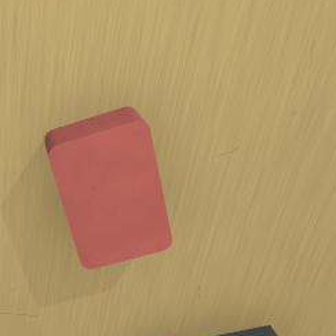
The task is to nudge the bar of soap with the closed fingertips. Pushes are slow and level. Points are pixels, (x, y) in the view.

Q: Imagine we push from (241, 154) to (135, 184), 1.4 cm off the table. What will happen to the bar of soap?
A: It slides along with almost no turn.
